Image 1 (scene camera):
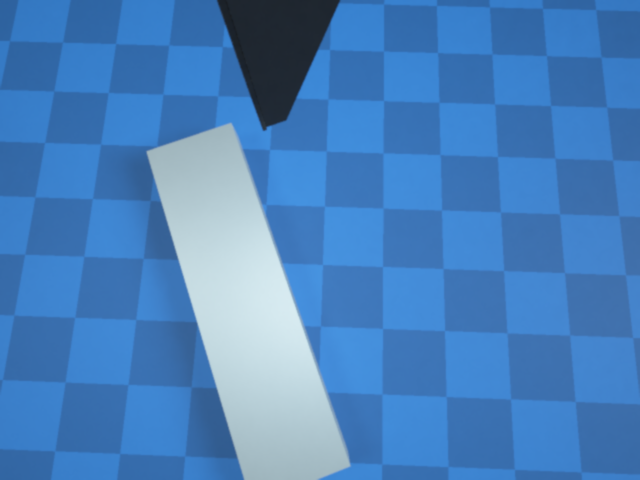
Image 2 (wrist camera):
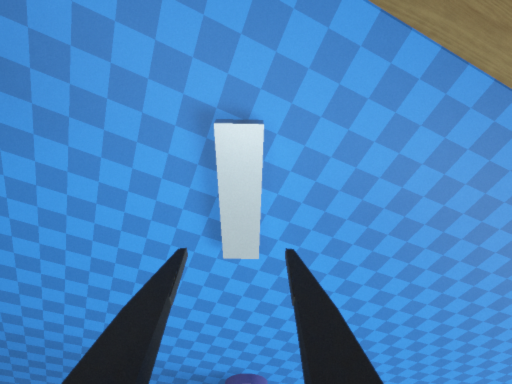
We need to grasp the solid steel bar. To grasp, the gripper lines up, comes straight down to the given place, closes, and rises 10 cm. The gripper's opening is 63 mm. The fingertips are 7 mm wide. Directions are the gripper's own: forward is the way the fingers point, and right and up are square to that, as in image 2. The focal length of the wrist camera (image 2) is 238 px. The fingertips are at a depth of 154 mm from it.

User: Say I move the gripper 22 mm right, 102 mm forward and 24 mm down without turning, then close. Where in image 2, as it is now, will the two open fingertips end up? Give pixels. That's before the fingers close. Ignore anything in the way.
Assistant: (233, 197) and (292, 198)

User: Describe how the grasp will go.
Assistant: A finger hits the solid steel bar on the way in.
